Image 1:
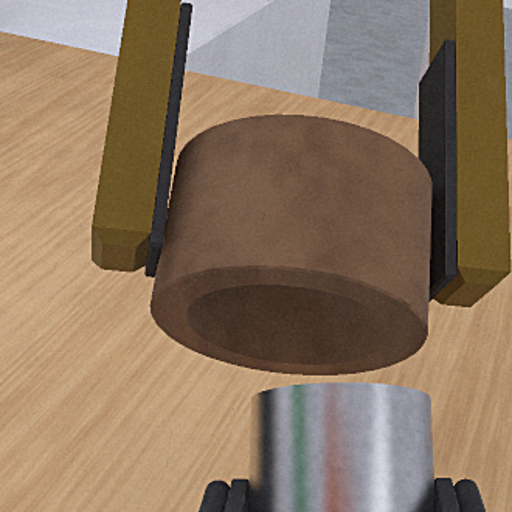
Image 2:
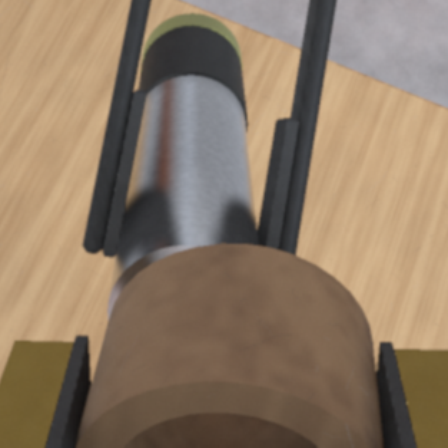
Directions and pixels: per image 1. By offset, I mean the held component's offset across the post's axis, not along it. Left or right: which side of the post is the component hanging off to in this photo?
left
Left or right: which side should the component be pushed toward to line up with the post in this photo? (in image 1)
right
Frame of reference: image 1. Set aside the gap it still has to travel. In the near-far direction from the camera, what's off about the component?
It's too near the camera.
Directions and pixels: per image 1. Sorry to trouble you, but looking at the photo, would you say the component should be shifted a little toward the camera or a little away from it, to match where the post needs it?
away
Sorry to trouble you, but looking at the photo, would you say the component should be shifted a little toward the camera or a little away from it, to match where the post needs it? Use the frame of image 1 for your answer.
away
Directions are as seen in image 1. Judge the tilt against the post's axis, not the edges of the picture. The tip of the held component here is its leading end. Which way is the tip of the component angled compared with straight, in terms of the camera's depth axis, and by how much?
Toward the camera, 7.6°
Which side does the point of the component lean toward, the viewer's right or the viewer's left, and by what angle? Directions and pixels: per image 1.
The viewer's left, 4.9°
